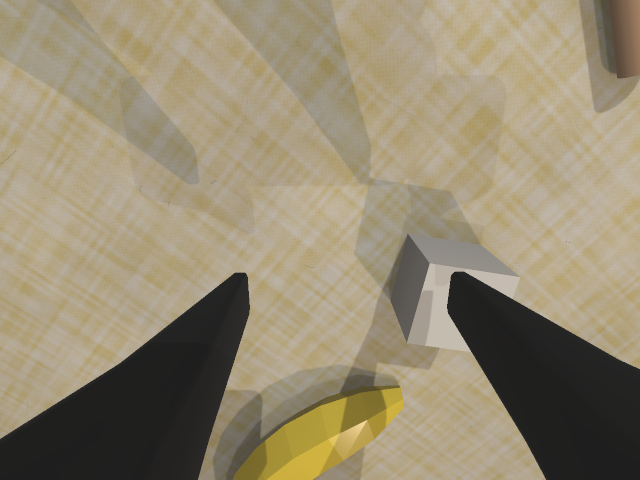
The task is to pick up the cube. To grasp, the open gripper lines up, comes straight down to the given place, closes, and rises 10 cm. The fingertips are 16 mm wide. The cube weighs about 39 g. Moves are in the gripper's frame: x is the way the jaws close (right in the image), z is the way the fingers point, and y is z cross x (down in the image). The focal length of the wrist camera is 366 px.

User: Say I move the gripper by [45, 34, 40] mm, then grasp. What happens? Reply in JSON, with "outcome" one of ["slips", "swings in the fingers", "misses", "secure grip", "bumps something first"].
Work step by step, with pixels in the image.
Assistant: Open fingertips: [362, 315] and [505, 315]
Their height above the table: 8 mm
Way in: clear.
The fingers overlap it by 27 mm from their tips.
Width at the pads: 35 mm
Once gripped, the pads press on it head-on.
Weight: about 39 g
Center of mass: [446, 290], 16 mm horizontally from the middle of where it's gripped
The pads can hold that.
Answer: {"outcome": "secure grip"}
